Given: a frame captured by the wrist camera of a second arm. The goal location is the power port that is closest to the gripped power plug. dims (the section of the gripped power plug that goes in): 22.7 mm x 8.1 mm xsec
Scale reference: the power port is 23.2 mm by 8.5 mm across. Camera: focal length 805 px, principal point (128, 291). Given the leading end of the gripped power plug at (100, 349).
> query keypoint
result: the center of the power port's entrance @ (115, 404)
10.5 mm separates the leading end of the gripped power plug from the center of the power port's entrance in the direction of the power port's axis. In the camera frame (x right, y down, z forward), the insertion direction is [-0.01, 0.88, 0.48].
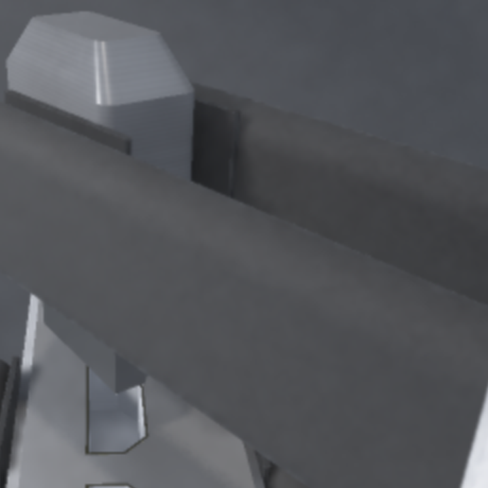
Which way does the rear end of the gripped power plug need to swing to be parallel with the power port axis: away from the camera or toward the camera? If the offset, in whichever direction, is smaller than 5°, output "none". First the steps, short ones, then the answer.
If it were straight, the gripped power plug would be seen about 57° from end-on
It's seen about 57° from end-on
Its rear end leans 57 - 57 = 0°
So: none
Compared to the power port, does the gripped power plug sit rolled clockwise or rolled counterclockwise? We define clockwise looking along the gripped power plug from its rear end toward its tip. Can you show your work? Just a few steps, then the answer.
Across its tip, its midline runs from (77, 357) to (122, 342)
Matched to the power port, that would run from (74, 350) to (126, 349)
So it's rolled about 29° counterclockwise
So: counterclockwise
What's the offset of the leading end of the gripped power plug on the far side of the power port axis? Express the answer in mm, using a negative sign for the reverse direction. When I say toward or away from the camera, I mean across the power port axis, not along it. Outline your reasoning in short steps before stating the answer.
Tip at (100, 349), power port at (115, 404)
Gap along the axis ≈ 10.5 mm
Pushed straight in, it lands at (101, 405)
Its miss has a component of 0.7 px toward the camera
Scale that way ≈ 3.77 px/mm
Offset = 0.7 / 3.77 = 0.2 mm
So: -0.2
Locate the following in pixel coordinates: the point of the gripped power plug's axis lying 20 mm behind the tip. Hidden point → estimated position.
(97, 230)
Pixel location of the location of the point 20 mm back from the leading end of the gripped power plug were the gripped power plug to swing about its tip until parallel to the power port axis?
(98, 230)
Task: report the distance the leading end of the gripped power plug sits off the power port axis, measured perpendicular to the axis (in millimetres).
2.3
